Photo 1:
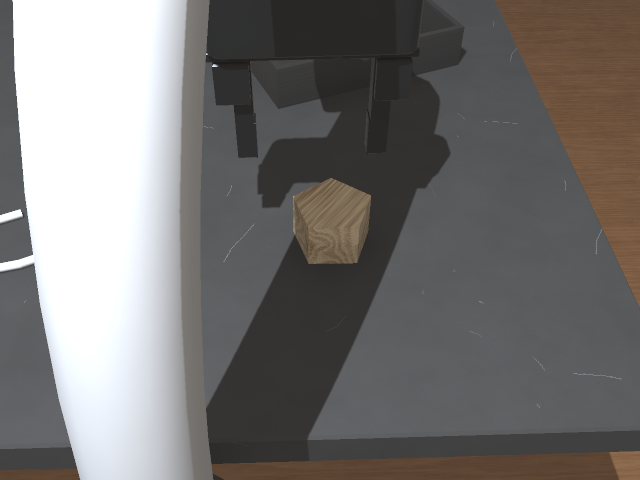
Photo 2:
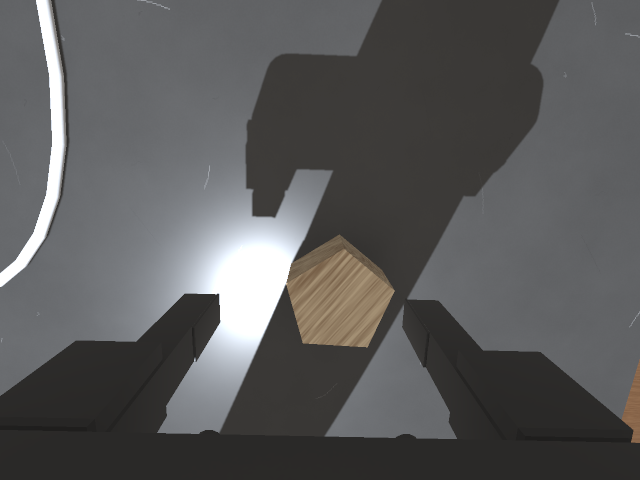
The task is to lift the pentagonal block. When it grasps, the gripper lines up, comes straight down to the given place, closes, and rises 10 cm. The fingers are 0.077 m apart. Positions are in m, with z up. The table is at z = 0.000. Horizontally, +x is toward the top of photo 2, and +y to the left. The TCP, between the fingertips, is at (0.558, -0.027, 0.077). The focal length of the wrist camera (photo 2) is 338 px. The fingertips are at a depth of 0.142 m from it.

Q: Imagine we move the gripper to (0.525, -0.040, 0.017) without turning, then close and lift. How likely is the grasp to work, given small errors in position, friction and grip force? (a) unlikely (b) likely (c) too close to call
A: b

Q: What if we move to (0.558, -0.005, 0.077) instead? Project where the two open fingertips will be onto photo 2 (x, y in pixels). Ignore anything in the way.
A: (165, 308) and (349, 313)

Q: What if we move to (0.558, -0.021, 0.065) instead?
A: (212, 296) and (382, 301)
